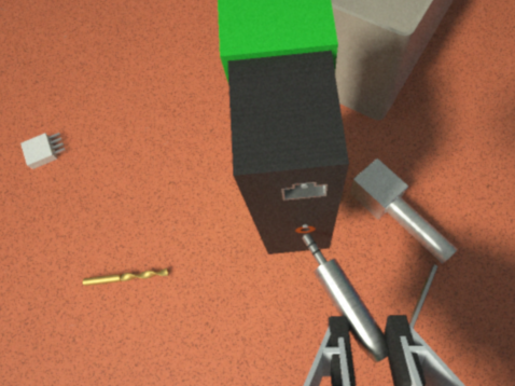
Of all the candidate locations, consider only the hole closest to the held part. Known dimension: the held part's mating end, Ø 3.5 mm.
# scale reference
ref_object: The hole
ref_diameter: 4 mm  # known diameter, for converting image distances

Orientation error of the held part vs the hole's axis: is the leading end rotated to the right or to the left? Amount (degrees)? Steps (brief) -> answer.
Leading end at [305, 234]
50 mm back along its center line: [378, 351]
If it were straight, that would be at [320, 372]
The difference has a component of 60.9 px to the right
At about 2.87 px/mm, that's 60.9 / 2.87 = 21.2 mm
Its back end leans asin(21.2 / 50) = 25° that way, so its leading end points to the left
Answer: 25 degrees left
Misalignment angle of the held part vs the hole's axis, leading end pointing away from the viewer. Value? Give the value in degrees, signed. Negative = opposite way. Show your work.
If it were straight, the held part would be seen about 73° from end-on
It's seen about 76° from end-on
Its back end leans 76 - 73 = 3° away from the viewer, so its leading end points toward the viewer
Answer: -3
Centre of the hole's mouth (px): [305, 229]
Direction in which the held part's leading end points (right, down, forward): [-0.51, -0.82, 0.25]
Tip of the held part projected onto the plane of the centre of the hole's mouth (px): [304, 227]
